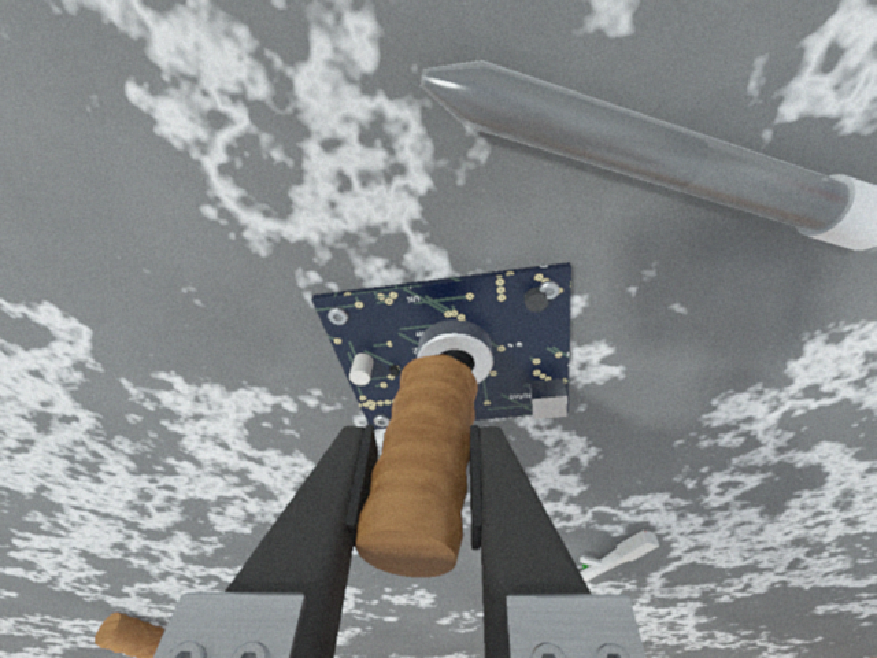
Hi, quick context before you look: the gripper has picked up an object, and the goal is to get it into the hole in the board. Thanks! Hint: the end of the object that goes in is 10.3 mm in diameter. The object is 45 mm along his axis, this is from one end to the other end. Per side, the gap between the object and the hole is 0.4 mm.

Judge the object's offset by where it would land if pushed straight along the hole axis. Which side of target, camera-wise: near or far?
Near.

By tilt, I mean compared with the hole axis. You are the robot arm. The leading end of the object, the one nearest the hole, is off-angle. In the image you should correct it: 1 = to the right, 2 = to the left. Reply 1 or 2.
2

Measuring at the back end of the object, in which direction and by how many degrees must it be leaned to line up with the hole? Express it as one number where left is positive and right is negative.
-5.8°

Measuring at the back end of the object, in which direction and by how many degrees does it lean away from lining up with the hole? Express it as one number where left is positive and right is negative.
+5.8°

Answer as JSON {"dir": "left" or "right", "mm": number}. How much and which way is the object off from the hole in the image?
{"dir": "left", "mm": 3.3}
